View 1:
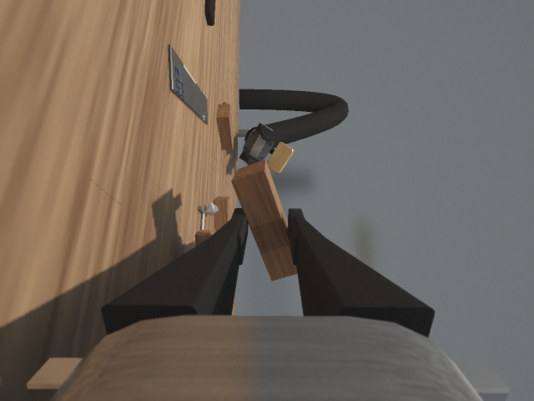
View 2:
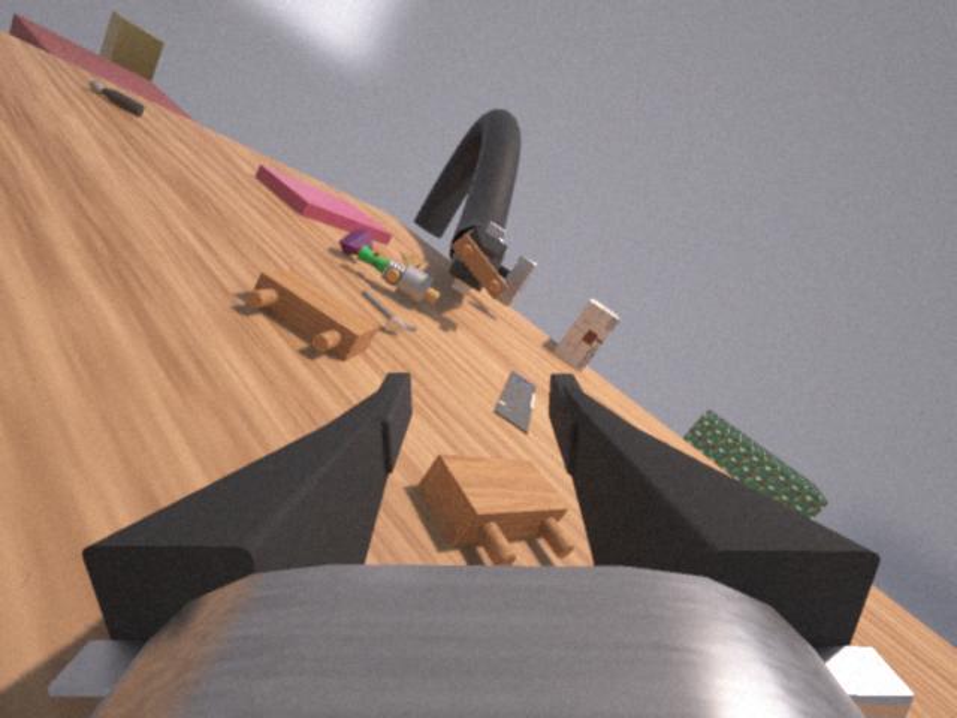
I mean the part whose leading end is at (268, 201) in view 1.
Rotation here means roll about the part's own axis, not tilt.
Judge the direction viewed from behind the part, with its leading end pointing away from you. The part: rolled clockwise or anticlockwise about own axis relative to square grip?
Anticlockwise

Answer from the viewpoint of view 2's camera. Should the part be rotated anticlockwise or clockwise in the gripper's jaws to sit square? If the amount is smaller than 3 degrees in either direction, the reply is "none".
Anticlockwise

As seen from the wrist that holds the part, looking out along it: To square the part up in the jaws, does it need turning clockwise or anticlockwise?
Clockwise

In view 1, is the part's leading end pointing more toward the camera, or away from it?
Away
